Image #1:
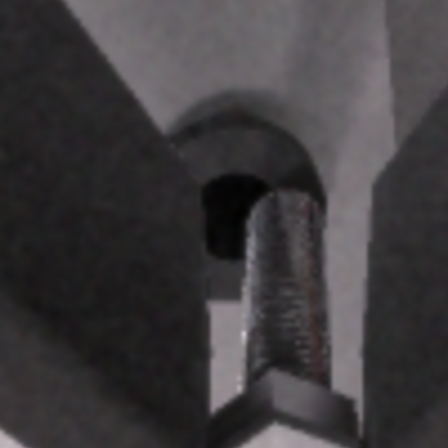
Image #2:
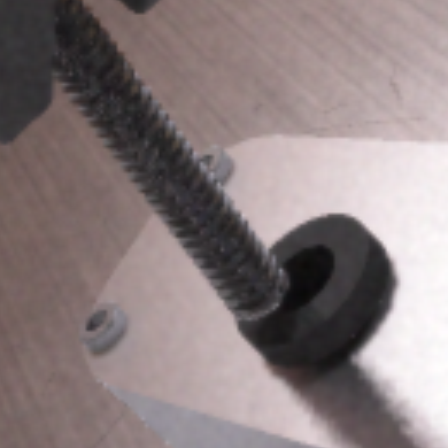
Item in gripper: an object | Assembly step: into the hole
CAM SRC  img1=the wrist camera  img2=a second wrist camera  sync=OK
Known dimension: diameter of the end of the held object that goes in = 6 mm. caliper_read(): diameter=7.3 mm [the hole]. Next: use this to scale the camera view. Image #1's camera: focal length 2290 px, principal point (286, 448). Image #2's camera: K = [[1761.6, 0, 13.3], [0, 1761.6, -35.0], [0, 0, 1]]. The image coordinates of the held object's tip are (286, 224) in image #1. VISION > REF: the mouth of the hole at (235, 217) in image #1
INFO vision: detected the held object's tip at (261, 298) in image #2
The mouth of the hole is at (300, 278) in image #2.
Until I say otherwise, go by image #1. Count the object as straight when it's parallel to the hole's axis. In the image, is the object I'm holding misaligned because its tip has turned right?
Yes
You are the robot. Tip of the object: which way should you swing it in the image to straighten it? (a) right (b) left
b
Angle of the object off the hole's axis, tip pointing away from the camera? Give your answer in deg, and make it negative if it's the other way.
+3
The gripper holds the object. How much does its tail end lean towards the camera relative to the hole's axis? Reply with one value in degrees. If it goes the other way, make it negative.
+3
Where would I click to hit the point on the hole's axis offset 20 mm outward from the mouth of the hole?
(268, 326)
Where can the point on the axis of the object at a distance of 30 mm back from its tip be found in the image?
(286, 396)
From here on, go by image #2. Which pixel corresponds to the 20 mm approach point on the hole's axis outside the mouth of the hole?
(153, 131)
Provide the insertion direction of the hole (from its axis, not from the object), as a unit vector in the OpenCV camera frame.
[0.67, 0.67, 0.32]
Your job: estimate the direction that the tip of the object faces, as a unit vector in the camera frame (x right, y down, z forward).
[0.57, 0.76, 0.30]
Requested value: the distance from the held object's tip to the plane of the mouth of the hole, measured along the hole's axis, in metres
0.002 m
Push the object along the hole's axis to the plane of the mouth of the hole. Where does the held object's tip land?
(276, 312)
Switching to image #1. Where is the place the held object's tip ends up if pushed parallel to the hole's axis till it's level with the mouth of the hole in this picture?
(282, 214)
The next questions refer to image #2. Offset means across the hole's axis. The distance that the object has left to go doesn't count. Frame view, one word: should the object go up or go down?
up
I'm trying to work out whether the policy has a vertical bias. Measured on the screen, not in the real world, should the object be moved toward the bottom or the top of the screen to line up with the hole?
Top
